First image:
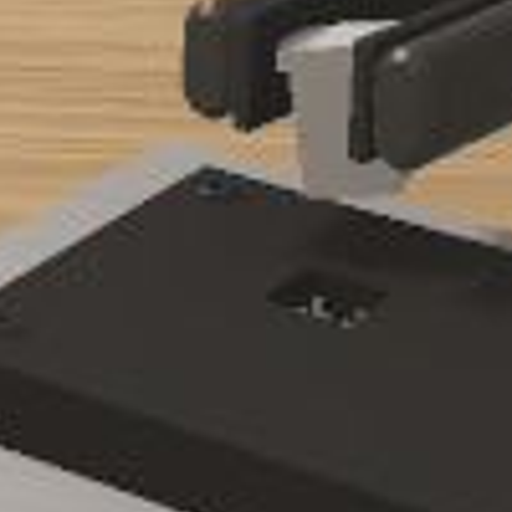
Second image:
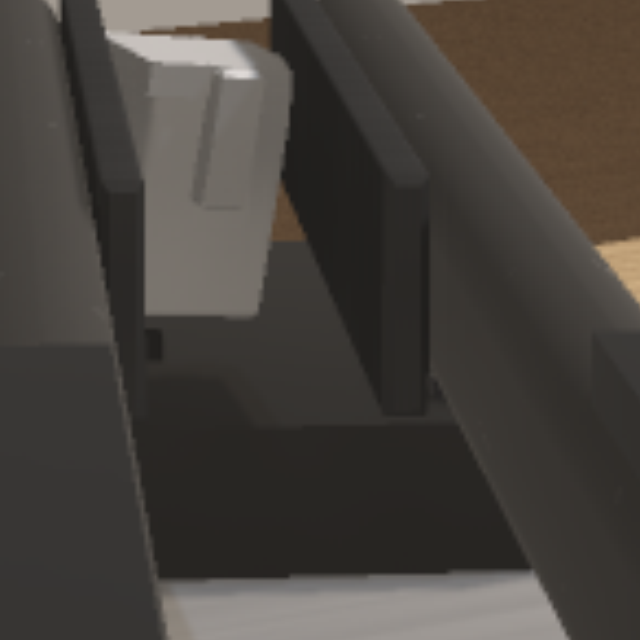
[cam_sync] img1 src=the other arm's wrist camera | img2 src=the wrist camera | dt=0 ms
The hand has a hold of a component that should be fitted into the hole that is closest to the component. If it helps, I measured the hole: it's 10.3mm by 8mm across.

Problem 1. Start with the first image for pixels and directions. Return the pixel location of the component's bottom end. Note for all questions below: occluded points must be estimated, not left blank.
[359, 185]

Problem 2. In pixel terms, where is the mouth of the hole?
[329, 296]

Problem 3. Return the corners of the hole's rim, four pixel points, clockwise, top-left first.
[261, 298], [308, 267], [396, 293], [350, 326]

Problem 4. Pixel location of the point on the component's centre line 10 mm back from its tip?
[346, 89]

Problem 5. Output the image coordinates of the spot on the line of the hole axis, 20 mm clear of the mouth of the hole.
[327, 104]

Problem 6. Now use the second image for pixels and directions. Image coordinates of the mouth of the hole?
[89, 345]

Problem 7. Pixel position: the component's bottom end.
[163, 297]

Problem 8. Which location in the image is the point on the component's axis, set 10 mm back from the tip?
[188, 137]

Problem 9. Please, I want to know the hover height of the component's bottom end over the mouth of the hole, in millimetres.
6.1

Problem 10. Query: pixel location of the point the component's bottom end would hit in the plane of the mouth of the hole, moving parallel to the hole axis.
[164, 396]

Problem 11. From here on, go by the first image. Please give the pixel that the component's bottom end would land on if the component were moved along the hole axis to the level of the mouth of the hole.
[359, 241]

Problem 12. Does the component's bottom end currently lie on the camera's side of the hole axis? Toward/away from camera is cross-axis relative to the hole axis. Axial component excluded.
no

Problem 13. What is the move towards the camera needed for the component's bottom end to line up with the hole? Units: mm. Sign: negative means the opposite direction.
+11.7

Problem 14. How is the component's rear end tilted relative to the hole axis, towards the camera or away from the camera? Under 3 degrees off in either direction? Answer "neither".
away

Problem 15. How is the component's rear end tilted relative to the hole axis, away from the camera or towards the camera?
away

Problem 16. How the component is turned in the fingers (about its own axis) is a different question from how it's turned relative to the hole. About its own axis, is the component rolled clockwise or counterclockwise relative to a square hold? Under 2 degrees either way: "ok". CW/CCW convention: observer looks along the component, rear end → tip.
counterclockwise

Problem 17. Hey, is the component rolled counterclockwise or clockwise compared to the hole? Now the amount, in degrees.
23 degrees counterclockwise

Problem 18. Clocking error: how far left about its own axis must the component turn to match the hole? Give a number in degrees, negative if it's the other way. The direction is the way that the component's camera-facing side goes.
+23

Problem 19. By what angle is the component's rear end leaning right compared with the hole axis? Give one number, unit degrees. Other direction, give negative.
-7

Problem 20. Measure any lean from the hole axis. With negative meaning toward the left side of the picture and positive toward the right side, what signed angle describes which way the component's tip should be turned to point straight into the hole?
-7°

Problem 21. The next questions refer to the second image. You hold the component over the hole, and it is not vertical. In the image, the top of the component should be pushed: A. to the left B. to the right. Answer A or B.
A

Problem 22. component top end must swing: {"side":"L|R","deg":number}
{"side":"L","deg":10}
